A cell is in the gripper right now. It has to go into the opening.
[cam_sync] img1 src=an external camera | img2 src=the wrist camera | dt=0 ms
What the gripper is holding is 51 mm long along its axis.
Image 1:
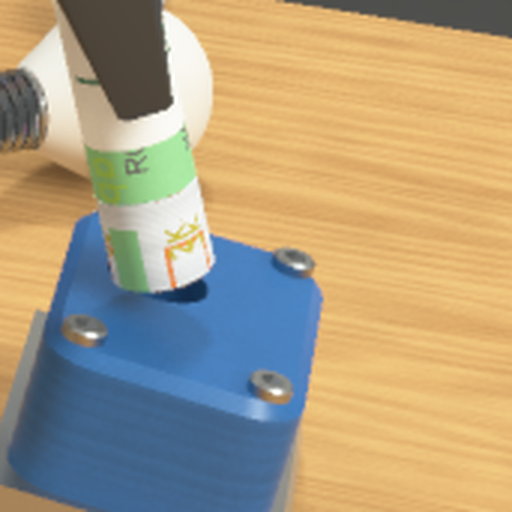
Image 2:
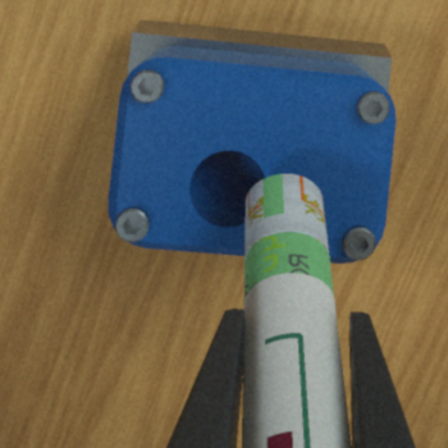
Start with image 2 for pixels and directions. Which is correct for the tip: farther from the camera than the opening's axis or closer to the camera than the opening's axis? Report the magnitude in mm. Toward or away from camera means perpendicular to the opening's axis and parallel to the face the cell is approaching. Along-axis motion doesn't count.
1 mm farther
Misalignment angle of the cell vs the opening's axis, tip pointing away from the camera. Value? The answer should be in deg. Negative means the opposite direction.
-27
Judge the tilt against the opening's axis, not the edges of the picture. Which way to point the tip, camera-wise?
Away from the camera.
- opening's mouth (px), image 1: (158, 277)
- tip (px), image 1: (164, 271)
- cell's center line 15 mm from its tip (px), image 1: (143, 172)
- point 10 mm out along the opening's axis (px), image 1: (177, 215)
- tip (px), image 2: (284, 201)
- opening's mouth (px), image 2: (228, 188)
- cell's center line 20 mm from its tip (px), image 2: (288, 296)
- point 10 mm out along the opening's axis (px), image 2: (226, 206)
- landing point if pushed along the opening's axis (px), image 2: (282, 191)
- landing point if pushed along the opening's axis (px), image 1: (152, 308)
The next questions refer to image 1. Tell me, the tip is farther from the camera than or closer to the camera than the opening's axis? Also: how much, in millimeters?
11 mm closer
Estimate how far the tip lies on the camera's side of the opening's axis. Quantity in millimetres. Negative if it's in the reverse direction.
11
